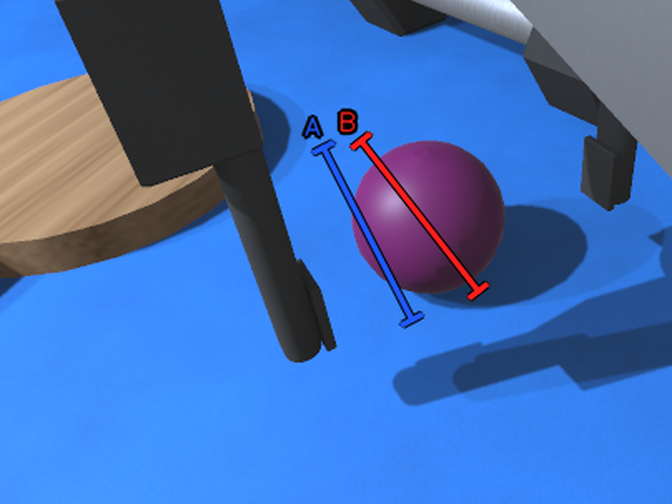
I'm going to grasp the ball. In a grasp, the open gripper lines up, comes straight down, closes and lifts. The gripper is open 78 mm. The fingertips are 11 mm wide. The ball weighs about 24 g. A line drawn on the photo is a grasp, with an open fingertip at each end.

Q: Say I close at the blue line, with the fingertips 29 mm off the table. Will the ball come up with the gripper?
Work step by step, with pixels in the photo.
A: Open fingertips: (323, 147) and (412, 319)
Way in: clear.
The fingers overlap it by 9 mm from their tips.
They meet a corner or a slope.
That's too steep for friction to hold.
Answer: No
